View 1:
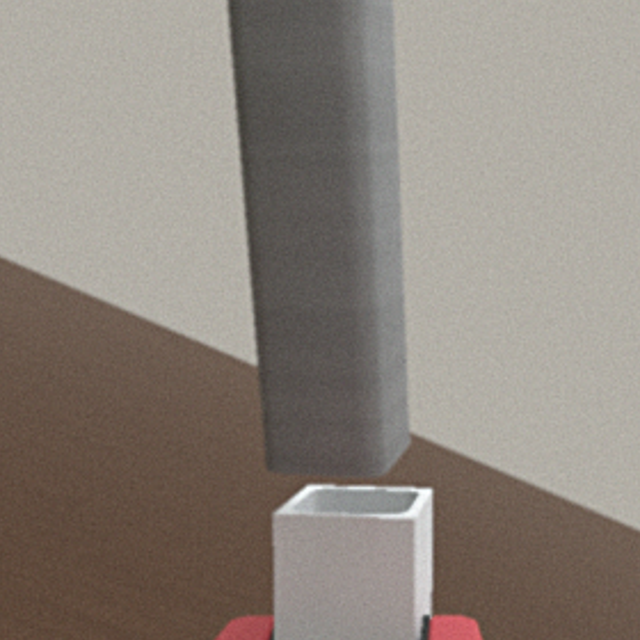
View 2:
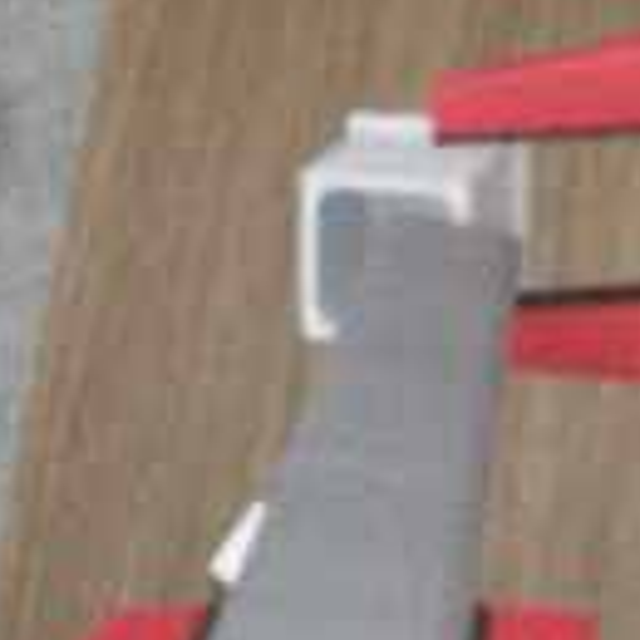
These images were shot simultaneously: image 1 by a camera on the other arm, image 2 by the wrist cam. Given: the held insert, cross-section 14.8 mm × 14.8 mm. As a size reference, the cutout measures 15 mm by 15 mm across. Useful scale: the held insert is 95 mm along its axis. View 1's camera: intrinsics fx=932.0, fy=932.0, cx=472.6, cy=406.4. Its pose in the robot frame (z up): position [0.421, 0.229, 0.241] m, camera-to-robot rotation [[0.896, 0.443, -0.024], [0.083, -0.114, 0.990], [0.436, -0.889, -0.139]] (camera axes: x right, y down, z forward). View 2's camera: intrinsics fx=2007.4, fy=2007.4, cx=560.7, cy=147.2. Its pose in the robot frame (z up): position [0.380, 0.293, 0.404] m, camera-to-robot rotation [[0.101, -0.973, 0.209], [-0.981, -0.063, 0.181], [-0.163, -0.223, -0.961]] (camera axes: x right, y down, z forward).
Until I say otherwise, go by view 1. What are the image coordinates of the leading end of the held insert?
(340, 454)
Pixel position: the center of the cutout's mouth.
(358, 500)
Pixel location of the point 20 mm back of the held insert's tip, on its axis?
(330, 292)
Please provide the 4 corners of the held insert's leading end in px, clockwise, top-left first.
(258, 472), (305, 433), (414, 438), (380, 479)
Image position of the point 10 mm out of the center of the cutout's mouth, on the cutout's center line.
(358, 425)
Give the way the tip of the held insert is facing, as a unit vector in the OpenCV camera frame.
[0.02, 0.96, 0.28]
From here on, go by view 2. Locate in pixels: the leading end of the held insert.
(442, 291)
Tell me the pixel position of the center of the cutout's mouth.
(385, 260)
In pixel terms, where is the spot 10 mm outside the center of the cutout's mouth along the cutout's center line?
(356, 288)
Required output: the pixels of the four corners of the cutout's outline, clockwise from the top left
(314, 185), (456, 194), (455, 335), (315, 325)
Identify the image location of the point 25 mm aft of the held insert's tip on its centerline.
(420, 380)
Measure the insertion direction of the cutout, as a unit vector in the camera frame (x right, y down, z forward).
[0.19, -0.21, 0.96]
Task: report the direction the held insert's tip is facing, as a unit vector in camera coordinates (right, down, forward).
[0.02, -0.23, 0.97]
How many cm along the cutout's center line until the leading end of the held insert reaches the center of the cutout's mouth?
0.74 cm
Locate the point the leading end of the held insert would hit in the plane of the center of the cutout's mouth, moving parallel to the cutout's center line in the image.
(460, 271)
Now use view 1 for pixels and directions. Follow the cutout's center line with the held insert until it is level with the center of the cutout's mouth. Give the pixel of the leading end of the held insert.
(340, 514)
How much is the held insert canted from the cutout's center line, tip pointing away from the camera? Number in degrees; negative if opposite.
9
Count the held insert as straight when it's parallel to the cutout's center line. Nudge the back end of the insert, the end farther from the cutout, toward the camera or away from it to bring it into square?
Away from it
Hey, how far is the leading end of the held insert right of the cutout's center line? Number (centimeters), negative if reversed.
-0.22
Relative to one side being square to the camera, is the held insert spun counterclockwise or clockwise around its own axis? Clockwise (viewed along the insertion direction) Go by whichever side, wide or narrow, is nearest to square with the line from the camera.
clockwise
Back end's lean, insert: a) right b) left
b
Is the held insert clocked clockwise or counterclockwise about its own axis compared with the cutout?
clockwise
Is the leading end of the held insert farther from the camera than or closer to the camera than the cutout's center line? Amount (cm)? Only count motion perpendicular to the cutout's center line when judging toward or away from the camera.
0.77 cm closer
